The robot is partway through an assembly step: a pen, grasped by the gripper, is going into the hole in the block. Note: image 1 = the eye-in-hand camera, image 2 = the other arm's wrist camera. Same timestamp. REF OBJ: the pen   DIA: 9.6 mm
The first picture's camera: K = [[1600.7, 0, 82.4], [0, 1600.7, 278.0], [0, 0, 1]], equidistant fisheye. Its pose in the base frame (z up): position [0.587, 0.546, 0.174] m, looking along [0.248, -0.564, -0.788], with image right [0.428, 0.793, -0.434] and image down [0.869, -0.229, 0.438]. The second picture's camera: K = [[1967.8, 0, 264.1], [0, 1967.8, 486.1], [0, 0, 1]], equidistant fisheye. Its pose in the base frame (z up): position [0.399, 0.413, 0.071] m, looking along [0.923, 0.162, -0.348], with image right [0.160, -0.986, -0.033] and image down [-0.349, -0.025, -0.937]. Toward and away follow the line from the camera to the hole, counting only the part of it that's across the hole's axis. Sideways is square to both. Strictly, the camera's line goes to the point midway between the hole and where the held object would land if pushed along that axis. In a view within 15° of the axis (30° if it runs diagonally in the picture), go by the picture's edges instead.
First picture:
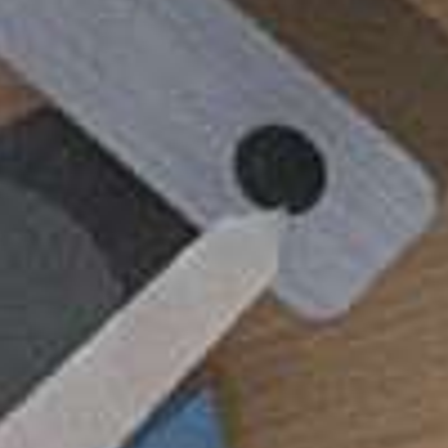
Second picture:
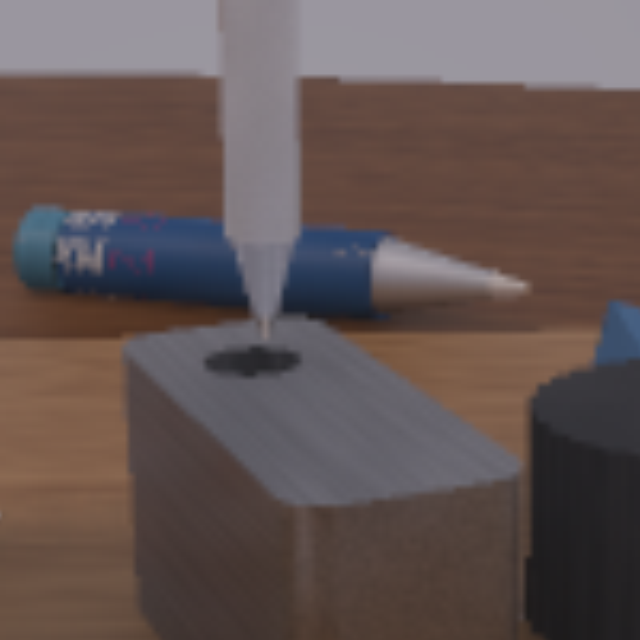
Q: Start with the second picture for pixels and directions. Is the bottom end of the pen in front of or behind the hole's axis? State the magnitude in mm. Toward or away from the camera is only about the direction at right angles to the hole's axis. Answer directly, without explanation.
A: 4.5 mm behind
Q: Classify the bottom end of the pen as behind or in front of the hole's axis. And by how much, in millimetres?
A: 4.5 mm behind
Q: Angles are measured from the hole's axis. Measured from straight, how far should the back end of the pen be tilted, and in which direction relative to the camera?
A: 3°, away from the camera
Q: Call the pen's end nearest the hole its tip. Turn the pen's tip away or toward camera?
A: toward
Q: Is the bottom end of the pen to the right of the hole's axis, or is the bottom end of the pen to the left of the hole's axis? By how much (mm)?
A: 1.8 mm right
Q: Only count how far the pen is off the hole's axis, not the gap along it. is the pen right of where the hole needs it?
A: yes
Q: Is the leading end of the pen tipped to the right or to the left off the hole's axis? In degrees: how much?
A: 1 degree left
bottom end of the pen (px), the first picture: (283, 210)
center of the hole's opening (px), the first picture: (279, 170)
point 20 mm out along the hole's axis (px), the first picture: (222, 236)
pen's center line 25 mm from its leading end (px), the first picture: (204, 291)
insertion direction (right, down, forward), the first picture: [0.43, -0.44, 0.79]
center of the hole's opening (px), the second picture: (252, 361)
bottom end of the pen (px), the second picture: (265, 339)
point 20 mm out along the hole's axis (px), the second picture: (246, 208)
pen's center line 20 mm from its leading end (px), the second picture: (262, 190)
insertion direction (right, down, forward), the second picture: [0.03, 0.94, 0.35]
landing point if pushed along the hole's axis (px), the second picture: (266, 350)
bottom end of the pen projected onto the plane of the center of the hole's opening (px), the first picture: (287, 205)
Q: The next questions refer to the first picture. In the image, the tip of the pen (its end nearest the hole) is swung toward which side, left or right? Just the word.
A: right
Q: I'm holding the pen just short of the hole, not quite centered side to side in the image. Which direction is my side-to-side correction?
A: Leftward.
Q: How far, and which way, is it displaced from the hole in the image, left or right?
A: 3.7 mm right
